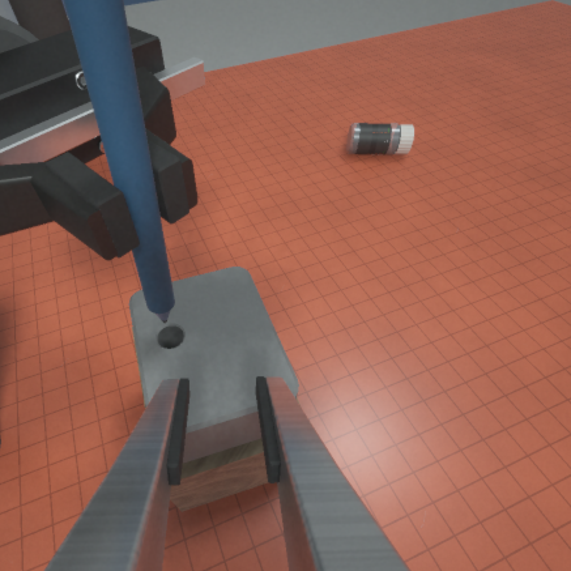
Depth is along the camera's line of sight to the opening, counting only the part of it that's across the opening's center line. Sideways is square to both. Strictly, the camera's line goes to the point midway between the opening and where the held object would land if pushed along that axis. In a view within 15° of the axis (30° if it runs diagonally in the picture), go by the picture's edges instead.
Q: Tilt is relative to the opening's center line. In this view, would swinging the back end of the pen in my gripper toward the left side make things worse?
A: No
